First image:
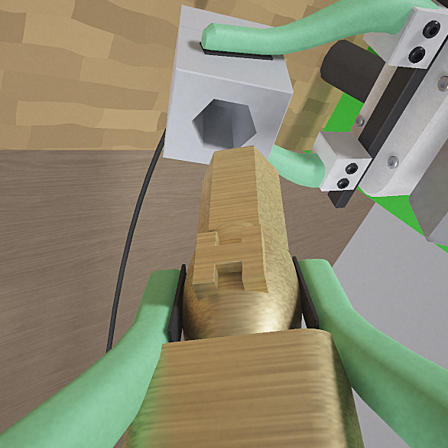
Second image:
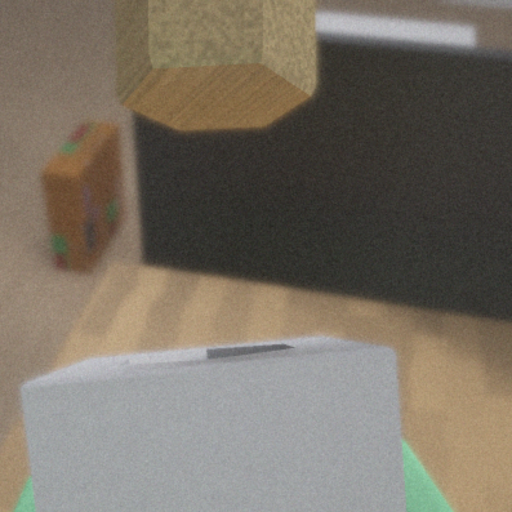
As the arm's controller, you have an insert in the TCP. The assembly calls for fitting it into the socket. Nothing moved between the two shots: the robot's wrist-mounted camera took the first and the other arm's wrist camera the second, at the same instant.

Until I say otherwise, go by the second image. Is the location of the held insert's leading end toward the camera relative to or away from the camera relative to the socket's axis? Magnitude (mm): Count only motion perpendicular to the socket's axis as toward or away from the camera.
Toward, 2 mm
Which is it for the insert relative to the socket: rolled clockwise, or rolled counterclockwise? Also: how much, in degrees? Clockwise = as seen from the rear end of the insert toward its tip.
Counterclockwise, 24°
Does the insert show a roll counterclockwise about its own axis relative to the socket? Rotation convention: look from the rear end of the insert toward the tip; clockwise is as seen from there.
Yes
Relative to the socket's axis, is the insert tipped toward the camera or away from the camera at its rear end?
Away
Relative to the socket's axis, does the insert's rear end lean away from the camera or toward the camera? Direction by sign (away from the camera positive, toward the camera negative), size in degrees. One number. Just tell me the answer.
+4
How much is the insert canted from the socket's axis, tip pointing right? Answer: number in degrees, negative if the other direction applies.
-5
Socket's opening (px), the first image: x=224, y=127
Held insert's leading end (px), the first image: x=239, y=174
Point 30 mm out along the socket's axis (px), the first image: x=228, y=201
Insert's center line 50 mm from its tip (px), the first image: x=242, y=365
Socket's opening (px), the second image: x=206, y=353
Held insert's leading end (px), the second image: x=215, y=101
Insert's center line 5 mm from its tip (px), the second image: x=214, y=46
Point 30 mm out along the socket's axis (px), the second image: x=176, y=40
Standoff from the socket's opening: 23 mm
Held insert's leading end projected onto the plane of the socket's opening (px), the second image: x=238, y=351
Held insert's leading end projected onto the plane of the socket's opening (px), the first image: x=235, y=119
